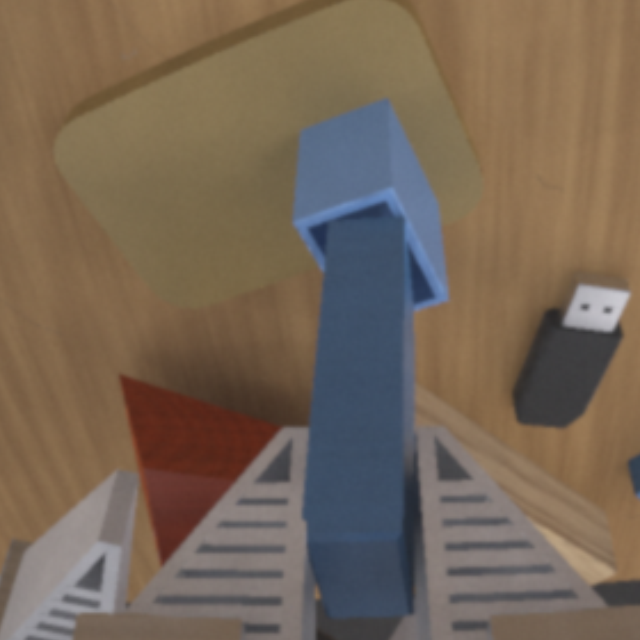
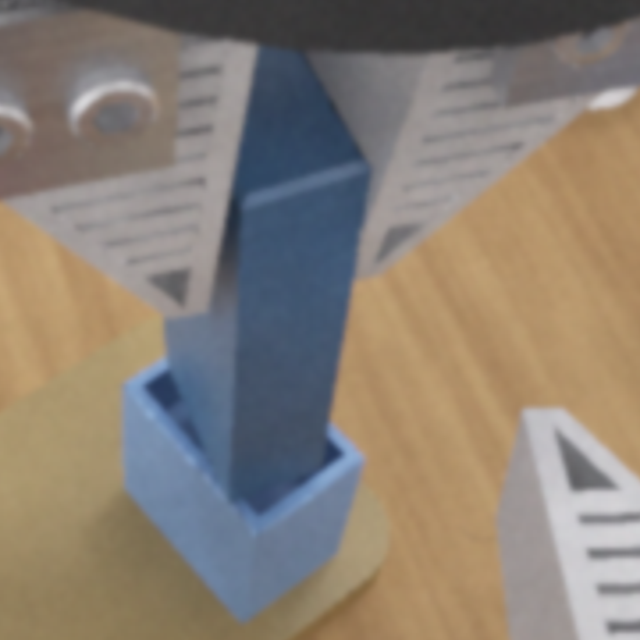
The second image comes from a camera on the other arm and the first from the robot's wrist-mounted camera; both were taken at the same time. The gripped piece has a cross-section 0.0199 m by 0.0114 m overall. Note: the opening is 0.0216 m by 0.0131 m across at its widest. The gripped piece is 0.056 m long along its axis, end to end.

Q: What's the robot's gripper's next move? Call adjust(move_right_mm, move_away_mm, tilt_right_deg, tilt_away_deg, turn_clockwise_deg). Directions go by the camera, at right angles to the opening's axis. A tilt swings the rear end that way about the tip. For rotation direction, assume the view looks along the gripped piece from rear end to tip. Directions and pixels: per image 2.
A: adjust(0.2, -0.2, 2, 2, -17)
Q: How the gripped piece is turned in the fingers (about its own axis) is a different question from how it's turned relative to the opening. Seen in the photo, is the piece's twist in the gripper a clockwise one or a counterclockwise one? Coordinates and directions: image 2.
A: It's a counterclockwise twist.
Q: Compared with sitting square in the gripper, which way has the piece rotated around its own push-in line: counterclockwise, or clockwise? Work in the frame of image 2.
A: It has rotated counterclockwise, by 6 degrees.
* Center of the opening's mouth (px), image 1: (373, 263)
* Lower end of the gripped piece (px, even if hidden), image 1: (373, 264)
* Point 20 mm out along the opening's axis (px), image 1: (376, 354)
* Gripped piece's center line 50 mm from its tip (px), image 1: (362, 538)
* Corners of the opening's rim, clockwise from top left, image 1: (306, 227), (386, 200), (436, 298), (362, 321)
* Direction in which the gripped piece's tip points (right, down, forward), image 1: [0.01, -0.75, 0.66]
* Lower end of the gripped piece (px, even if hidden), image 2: (241, 416)
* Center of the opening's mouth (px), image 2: (242, 419)
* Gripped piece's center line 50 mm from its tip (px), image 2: (257, 141)
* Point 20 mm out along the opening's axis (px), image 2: (254, 324)
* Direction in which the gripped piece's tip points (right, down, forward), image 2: [-0.03, 0.51, 0.86]
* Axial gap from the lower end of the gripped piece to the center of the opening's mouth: 0.5 mm
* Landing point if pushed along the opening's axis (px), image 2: (241, 418)
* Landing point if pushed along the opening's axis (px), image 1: (373, 262)
